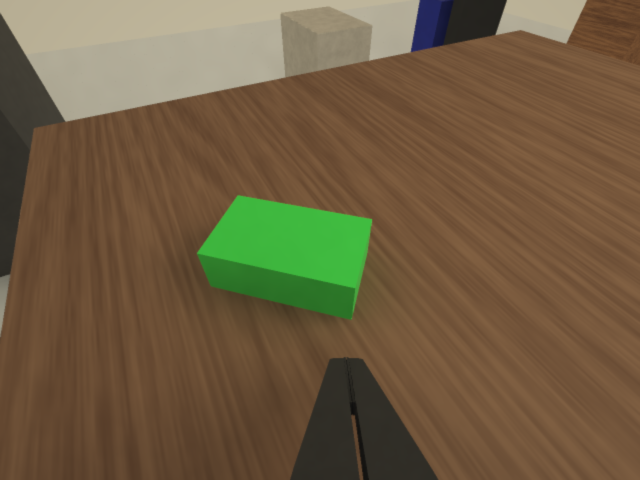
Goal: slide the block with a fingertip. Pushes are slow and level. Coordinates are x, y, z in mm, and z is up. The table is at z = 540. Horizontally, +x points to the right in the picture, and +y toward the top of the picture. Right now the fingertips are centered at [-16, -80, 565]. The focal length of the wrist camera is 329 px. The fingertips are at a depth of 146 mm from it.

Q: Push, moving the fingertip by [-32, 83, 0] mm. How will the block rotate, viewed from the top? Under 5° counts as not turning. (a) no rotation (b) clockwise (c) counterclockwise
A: c

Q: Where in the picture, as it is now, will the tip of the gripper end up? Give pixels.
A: [286, 231]
